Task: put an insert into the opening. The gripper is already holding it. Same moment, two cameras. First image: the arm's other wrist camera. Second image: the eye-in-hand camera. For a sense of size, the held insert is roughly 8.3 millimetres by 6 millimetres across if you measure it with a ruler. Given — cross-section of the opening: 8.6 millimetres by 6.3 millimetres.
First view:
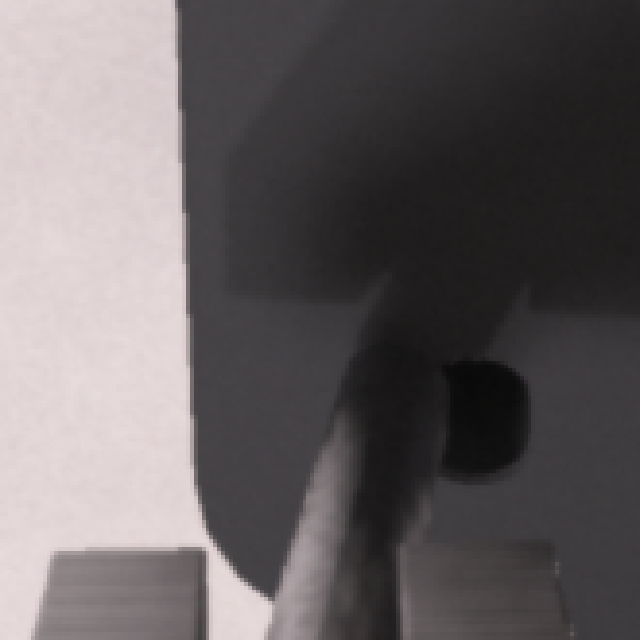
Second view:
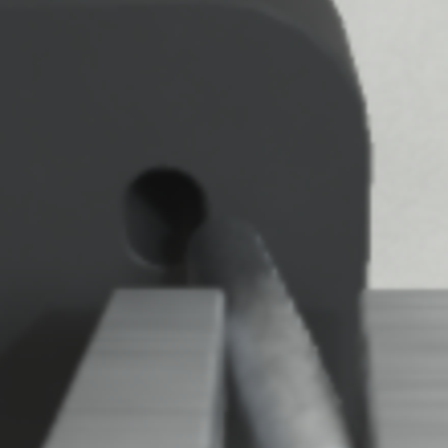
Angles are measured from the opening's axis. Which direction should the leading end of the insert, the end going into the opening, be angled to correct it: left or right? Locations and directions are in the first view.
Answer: left
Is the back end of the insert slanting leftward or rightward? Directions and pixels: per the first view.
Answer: It slants leftward.
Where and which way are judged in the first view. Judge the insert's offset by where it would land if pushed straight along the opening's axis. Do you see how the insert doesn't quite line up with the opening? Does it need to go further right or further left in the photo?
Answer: It needs to go further right.
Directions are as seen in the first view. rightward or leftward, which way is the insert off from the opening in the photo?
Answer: leftward
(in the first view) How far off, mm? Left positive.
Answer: 4 mm
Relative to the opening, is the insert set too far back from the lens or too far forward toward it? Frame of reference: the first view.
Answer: Too far forward toward the lens, 3 mm.
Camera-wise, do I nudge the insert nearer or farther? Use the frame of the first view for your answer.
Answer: farther
